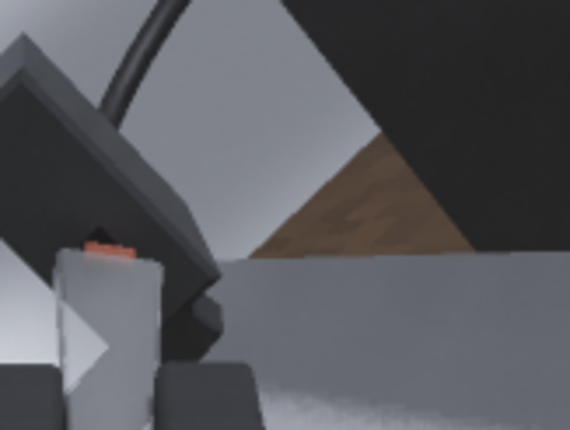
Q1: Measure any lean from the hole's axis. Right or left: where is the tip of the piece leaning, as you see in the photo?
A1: right

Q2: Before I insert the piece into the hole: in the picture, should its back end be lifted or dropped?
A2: Lifted

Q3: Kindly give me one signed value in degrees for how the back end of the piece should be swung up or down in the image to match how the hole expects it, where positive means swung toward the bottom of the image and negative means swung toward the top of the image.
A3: -7°

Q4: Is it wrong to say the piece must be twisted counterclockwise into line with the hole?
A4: Yes

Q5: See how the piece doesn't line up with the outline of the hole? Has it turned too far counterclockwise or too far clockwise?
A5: counterclockwise
